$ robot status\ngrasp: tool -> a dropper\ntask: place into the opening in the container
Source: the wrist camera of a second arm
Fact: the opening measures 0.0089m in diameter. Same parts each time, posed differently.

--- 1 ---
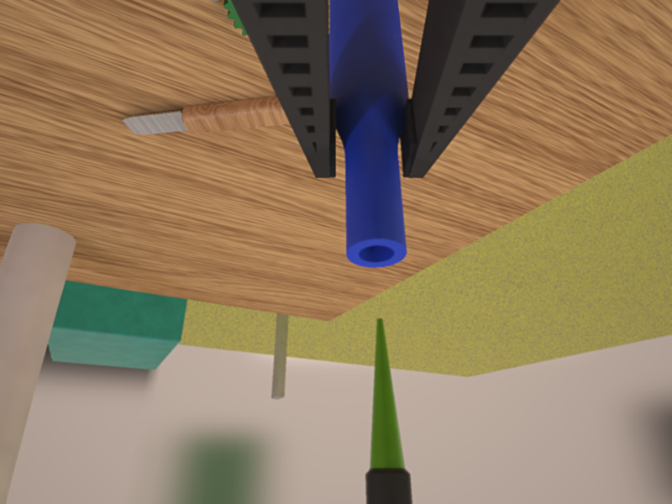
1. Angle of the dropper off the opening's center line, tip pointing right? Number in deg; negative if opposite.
0
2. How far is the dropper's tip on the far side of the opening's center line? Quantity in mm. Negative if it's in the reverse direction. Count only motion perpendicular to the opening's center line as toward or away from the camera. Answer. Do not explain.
0.0
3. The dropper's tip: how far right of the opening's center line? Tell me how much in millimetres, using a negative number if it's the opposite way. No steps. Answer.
0.0
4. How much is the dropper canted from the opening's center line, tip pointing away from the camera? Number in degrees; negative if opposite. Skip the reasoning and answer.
0
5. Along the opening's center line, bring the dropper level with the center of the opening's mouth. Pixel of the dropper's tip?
(376, 254)

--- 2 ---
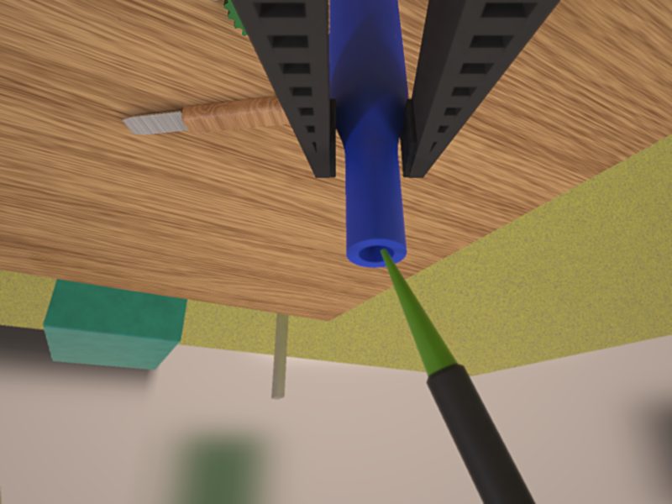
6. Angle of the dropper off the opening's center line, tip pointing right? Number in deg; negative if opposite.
-21
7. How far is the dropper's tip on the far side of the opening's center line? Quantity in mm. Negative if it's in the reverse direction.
-3.1
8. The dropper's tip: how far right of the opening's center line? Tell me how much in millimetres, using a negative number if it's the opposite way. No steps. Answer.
1.7
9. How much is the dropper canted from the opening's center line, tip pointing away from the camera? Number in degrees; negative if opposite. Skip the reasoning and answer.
-4
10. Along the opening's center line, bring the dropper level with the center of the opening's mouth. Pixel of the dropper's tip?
(383, 247)

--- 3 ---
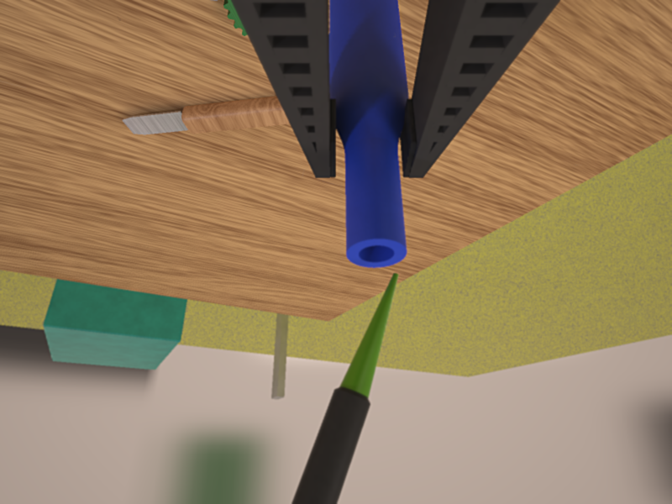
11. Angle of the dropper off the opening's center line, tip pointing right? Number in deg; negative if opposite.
22
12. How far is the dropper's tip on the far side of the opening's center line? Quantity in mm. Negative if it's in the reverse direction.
4.2
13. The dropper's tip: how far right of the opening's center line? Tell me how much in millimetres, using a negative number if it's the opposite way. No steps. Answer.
4.5
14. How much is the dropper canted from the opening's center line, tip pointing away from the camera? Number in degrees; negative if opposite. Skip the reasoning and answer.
-1
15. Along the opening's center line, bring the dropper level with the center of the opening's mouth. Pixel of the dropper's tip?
(395, 260)

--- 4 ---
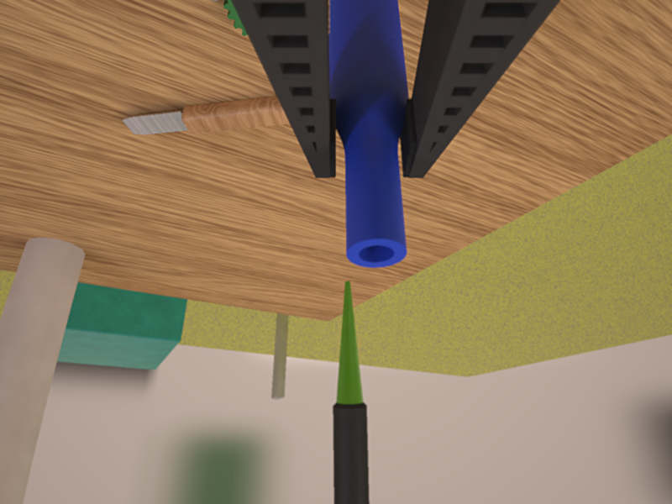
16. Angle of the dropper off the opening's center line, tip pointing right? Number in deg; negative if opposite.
0
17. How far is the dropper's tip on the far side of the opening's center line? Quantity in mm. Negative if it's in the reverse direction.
9.5
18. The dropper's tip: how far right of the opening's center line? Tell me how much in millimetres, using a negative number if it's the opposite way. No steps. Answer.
-7.6
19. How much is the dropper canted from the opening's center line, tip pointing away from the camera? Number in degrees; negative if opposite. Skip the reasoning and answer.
-19
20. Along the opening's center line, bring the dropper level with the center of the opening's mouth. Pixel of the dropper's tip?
(347, 272)

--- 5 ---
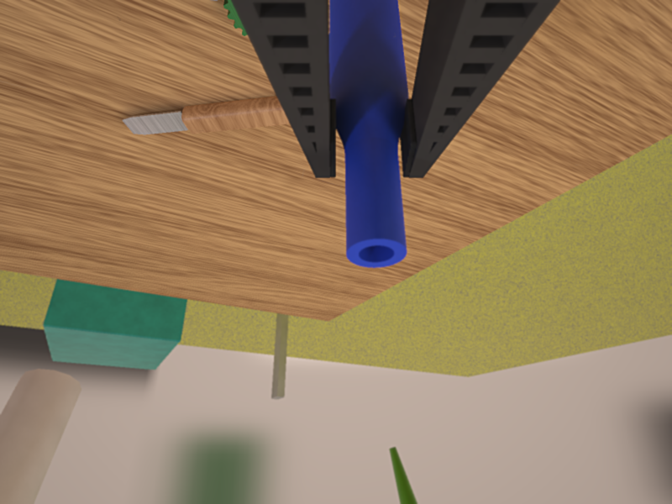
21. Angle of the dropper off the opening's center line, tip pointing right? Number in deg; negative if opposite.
-14
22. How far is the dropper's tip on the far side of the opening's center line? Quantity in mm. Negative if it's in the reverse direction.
1.5
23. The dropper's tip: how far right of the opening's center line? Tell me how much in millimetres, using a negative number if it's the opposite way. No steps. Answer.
1.2
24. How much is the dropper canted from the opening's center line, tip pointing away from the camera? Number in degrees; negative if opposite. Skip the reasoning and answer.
5
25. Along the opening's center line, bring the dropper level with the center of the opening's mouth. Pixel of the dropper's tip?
(381, 256)

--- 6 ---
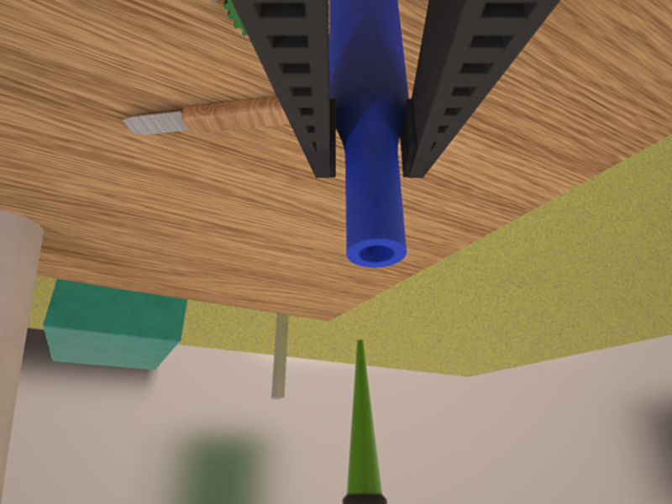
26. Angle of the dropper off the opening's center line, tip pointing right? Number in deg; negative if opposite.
0
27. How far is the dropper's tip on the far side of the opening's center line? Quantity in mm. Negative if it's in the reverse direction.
1.9
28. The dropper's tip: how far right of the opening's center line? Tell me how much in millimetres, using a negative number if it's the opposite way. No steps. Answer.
-4.7
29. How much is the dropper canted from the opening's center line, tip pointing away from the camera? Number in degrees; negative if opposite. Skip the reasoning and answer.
0
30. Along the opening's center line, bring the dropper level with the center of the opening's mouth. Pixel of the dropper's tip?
(357, 258)

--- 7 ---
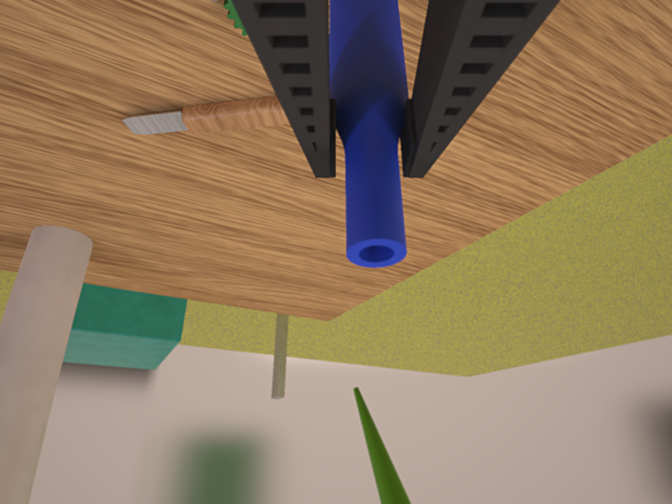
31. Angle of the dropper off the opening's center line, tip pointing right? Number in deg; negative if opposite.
-18
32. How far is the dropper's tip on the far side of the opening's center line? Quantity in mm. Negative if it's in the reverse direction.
17.0
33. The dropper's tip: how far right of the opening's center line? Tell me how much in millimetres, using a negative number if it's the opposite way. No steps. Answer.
-6.3
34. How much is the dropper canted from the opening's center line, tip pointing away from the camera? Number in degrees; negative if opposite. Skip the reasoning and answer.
9
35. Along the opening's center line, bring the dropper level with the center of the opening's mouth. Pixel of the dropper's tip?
(353, 283)

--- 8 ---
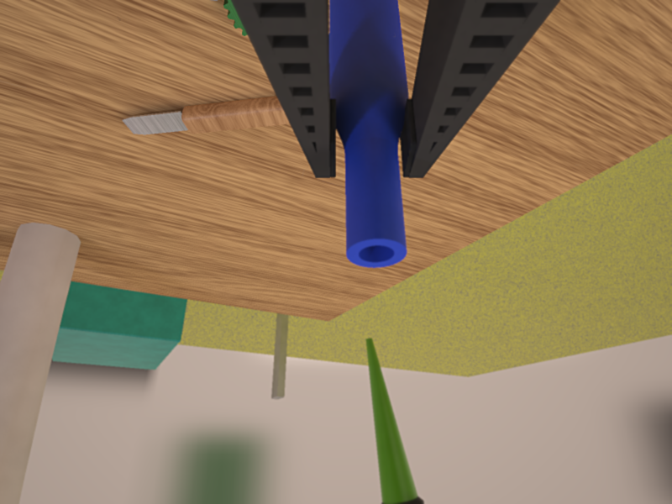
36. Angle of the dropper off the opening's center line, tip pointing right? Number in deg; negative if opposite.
-9
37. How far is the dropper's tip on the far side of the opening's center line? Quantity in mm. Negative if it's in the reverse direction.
-4.5
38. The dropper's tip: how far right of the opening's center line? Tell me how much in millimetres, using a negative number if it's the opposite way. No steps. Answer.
-2.6
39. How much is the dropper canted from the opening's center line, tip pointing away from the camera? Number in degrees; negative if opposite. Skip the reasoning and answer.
-9
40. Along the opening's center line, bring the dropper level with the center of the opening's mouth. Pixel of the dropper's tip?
(365, 245)
